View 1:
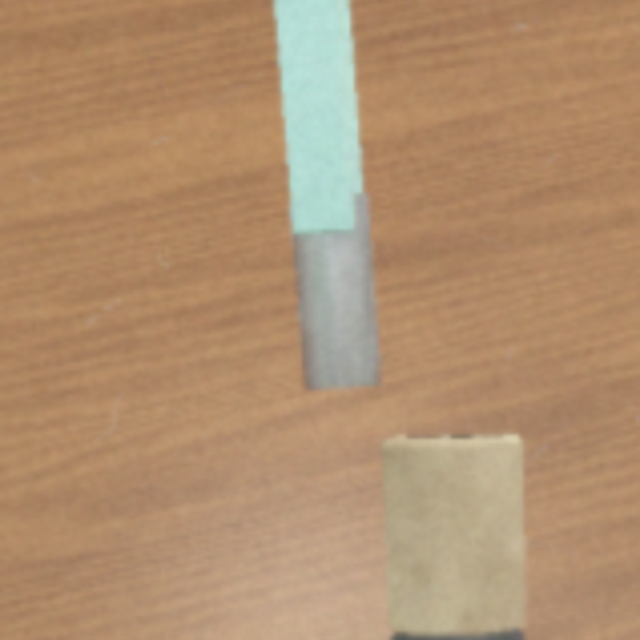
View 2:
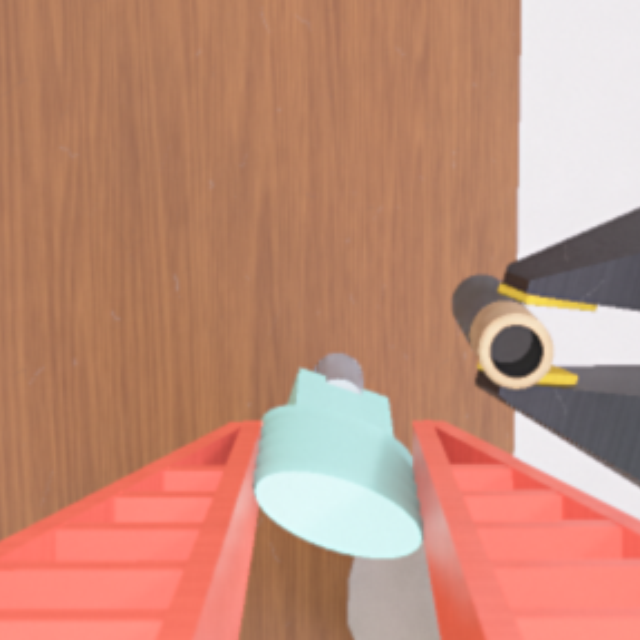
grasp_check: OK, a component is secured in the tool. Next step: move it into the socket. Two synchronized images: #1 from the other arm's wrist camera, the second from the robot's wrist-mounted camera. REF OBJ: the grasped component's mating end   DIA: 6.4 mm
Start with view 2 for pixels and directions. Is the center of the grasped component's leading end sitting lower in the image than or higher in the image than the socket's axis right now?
Lower

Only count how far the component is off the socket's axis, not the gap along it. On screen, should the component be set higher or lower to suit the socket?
higher

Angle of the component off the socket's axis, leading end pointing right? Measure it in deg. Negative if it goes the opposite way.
0

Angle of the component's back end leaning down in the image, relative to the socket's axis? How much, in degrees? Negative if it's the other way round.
2

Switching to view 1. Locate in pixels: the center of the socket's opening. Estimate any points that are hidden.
(452, 437)

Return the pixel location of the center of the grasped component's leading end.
(343, 388)

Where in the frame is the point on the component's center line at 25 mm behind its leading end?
(318, 69)

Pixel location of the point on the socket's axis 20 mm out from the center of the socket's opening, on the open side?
(444, 136)

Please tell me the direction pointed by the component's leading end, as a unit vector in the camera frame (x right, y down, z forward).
[0.07, 0.98, 0.18]

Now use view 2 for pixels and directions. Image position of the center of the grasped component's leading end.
(337, 377)

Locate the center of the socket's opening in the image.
(516, 351)

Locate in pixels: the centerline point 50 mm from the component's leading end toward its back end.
(338, 496)

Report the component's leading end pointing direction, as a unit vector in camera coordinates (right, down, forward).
[0.01, -0.04, 1.00]

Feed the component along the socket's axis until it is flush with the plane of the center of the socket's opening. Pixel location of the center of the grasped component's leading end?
(337, 372)

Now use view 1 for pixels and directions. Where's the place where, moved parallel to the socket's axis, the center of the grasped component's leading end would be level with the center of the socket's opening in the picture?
(344, 433)

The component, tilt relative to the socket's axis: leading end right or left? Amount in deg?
Right, 2 deg
